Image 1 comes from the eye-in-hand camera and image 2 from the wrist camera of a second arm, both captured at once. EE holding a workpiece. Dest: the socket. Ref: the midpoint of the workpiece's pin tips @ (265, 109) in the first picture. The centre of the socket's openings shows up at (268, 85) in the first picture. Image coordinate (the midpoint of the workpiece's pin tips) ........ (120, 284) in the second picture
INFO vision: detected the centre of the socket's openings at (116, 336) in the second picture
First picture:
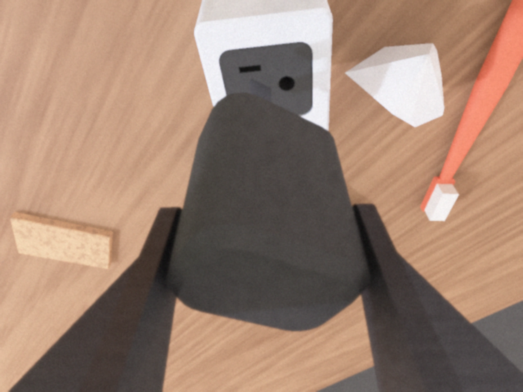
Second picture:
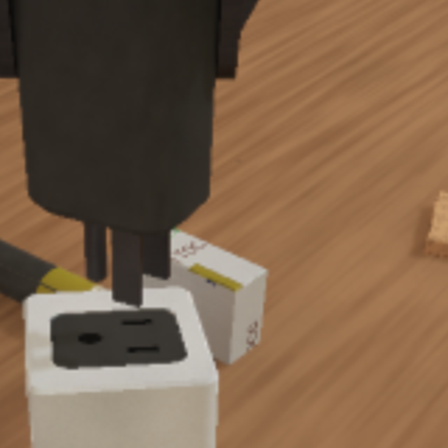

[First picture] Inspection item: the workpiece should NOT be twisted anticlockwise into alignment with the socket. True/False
False
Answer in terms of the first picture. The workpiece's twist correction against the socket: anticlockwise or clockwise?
The twist correction is anticlockwise.
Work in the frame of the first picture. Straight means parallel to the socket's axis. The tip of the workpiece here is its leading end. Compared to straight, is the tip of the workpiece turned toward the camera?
No
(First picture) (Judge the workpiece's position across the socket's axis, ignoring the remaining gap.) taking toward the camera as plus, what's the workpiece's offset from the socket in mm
-0.8 mm
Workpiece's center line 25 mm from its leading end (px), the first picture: (266, 161)
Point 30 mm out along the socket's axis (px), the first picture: (271, 147)
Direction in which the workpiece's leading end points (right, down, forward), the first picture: [-0.02, -0.71, 0.71]
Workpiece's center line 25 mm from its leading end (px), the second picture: (118, 170)
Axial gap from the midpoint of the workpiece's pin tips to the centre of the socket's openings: 12.0 mm
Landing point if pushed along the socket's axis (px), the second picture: (122, 335)
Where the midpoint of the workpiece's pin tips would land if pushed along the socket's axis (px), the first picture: (265, 87)
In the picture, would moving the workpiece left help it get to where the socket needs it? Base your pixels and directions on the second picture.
Yes
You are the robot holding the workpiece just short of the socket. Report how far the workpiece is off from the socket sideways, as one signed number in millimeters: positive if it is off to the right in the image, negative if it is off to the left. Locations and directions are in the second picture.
+1.2 mm
